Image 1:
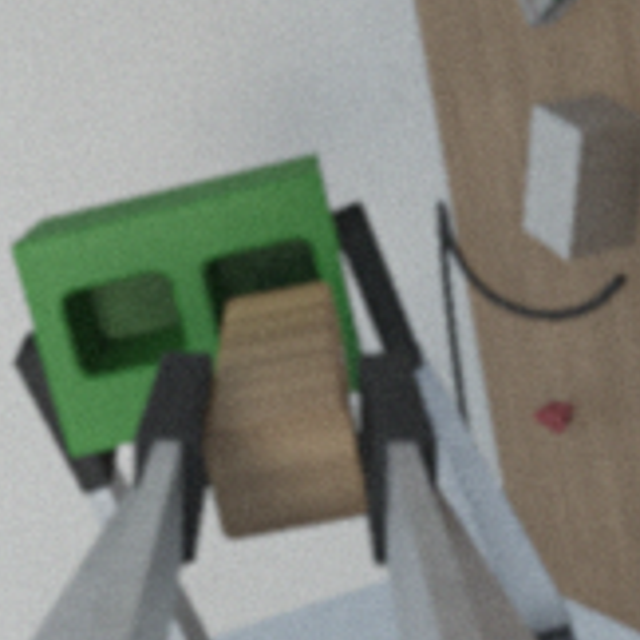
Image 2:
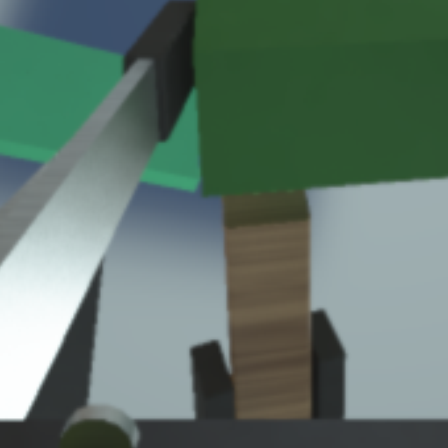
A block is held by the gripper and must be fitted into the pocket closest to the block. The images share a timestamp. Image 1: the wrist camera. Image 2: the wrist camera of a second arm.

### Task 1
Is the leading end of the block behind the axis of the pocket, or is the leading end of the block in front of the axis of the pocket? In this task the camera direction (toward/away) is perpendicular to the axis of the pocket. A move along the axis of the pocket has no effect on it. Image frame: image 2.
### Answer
In front

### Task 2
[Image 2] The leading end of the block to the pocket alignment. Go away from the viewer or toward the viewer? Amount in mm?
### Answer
Away, 3.3 mm

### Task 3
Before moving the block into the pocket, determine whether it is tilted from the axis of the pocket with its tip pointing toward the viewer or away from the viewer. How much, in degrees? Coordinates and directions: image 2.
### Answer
0.0°

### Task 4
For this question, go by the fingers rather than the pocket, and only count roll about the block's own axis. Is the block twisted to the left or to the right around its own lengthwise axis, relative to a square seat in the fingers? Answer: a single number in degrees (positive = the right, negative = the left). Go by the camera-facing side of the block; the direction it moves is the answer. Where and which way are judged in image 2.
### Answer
-11.8

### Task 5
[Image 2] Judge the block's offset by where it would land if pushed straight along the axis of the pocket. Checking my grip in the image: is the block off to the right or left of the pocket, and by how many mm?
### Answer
Left, 2.8 mm

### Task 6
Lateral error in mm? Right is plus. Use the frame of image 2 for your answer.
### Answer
-2.8 mm

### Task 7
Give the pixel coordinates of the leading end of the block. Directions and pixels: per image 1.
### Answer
[285, 330]

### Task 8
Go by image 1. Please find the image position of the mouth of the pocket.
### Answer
[265, 293]

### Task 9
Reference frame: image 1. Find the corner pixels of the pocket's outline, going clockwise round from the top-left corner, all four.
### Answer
[199, 262], [310, 236], [331, 324], [222, 349]

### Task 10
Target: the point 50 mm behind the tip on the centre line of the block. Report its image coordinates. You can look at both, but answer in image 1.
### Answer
[285, 432]

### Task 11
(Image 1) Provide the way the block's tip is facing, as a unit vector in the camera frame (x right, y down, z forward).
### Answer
[0.02, -0.25, 0.97]

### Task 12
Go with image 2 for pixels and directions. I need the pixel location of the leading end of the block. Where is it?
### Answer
[265, 202]

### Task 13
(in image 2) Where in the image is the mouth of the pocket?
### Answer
[277, 125]

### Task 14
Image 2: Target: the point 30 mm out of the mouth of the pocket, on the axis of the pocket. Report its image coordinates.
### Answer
[279, 241]

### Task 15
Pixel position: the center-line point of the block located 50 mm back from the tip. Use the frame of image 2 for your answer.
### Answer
[269, 377]

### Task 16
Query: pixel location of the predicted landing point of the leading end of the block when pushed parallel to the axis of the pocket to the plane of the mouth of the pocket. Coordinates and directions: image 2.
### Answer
[263, 134]

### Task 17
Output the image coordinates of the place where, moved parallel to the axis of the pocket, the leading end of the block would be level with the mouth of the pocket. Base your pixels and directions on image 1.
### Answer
[285, 306]

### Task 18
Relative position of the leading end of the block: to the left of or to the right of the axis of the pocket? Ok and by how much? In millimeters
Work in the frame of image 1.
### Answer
Right, 3.7 mm
